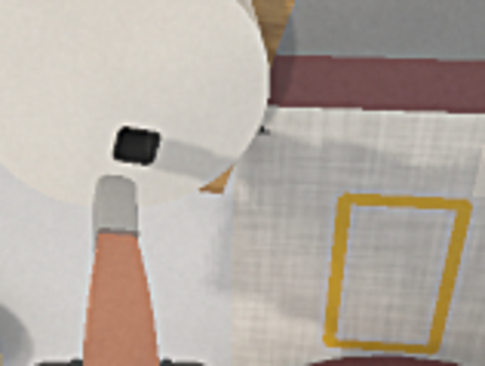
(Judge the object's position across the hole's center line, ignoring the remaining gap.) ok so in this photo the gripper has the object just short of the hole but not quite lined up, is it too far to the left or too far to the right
too far to the left

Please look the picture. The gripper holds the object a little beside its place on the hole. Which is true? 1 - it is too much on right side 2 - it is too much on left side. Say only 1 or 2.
2

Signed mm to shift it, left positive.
-3.5 mm

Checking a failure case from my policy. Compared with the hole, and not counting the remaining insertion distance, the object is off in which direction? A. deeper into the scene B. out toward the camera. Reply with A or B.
B

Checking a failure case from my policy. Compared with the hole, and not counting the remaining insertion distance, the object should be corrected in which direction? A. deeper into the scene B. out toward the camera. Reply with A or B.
A

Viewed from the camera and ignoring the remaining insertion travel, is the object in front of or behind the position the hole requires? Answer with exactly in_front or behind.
in_front
